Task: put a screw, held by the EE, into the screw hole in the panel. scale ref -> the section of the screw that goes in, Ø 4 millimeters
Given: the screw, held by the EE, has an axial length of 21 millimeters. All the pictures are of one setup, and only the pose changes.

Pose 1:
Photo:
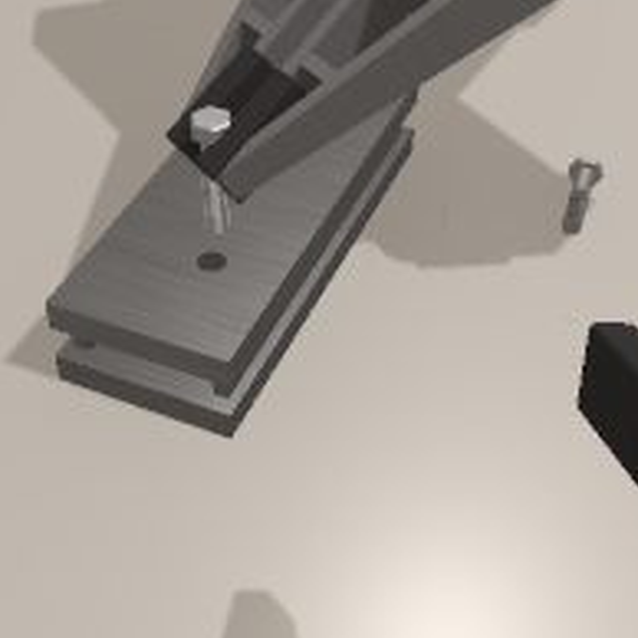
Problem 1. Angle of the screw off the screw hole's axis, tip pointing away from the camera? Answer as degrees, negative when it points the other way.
-1
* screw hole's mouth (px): (211, 261)
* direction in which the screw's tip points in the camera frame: [0.02, 0.68, 0.73]

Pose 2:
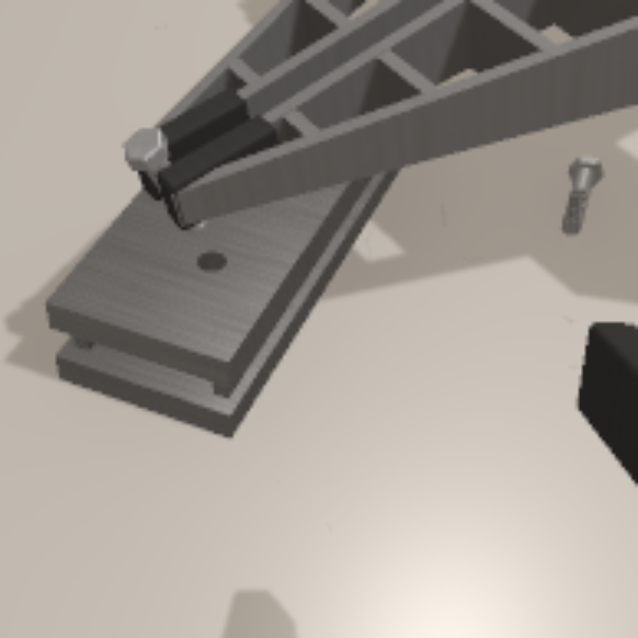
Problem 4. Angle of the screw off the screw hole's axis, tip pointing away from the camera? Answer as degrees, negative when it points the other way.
12
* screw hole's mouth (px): (211, 261)
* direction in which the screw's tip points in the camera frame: [0.35, 0.44, 0.82]

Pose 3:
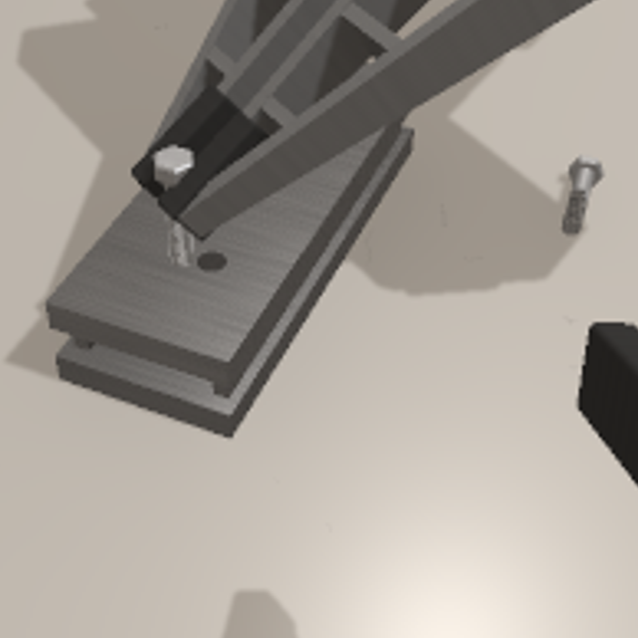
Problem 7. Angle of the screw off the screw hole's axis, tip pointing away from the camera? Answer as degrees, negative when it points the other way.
1
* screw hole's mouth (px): (211, 261)
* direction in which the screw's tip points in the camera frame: [0.01, 0.66, 0.75]
